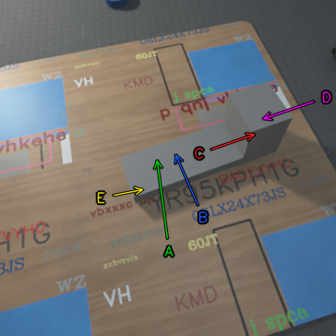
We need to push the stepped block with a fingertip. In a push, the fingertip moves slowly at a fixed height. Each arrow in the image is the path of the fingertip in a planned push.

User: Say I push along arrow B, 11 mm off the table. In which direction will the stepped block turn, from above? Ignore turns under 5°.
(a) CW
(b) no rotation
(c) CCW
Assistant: a
